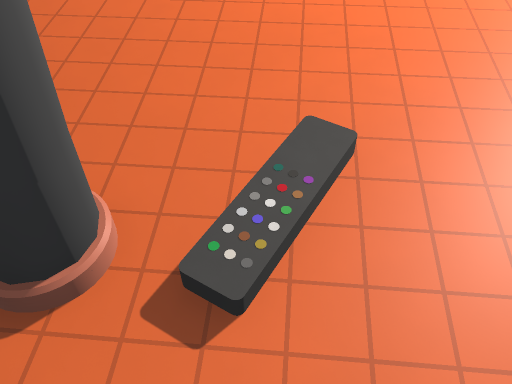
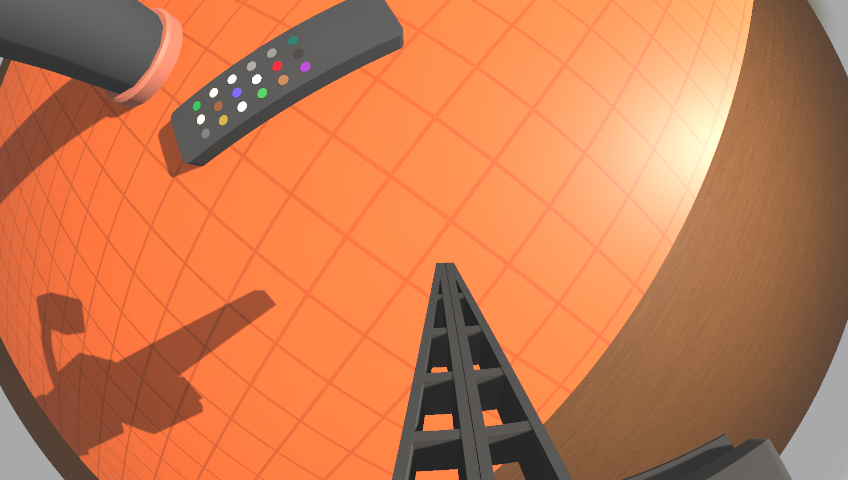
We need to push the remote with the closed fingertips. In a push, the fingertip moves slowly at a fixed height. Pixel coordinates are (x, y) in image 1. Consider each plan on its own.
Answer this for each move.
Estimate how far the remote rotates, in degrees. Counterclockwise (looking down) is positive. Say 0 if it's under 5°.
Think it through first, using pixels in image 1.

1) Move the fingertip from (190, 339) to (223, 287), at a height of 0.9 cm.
Center of mass: (278, 200)
The line of the push goes through the center of mass.
That leaves almost no lever to turn it.
Answer: 0

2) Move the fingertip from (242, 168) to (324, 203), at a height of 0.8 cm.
Center of mass: (278, 200)
Looking along the push, its line passes 1.4 cm left of the center of mass.
Pushing on the left turns it clockwise.
Answer: -38

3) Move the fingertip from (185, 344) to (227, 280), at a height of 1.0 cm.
Center of mass: (278, 200)
Looking along the push, its line passes 0.1 cm right of the center of mass.
That leaves almost no lever to turn it.
Answer: 0

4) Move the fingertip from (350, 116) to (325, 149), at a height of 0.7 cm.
Center of mass: (278, 200)
Looking along the push, its line passes 0.4 cm left of the center of mass.
That leaves almost no lever to turn it.
Answer: 0
